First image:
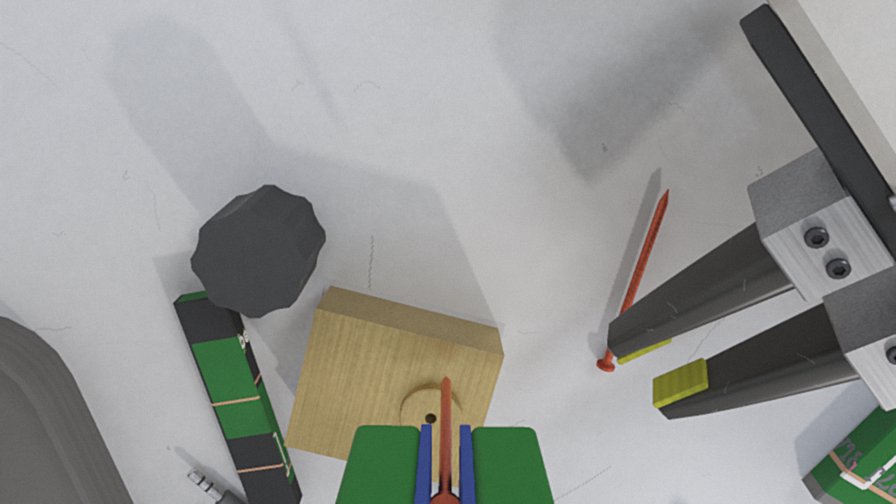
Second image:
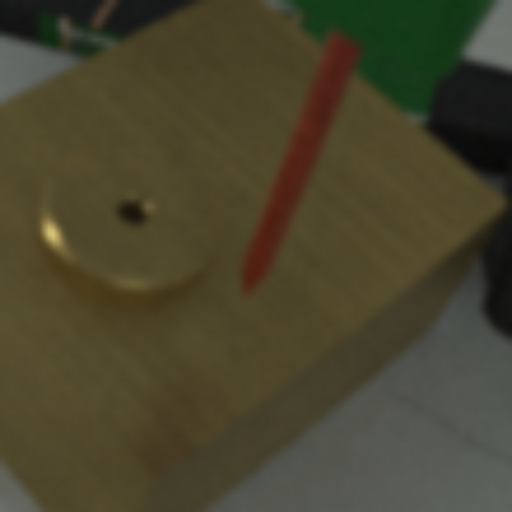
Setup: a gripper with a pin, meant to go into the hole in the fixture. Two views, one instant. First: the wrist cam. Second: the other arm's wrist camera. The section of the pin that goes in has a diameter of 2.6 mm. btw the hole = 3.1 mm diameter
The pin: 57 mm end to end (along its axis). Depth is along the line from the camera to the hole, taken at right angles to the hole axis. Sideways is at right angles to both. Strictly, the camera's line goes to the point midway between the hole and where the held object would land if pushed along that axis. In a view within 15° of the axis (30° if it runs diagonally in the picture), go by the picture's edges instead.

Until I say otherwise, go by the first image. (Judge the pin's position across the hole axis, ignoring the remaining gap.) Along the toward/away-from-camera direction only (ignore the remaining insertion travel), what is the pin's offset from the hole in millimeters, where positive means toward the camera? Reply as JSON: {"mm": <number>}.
{"mm": 13.6}
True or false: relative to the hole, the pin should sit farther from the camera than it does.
True
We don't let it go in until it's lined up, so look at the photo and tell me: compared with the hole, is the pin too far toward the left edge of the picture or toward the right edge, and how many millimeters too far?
Toward the right edge, 3.8 mm
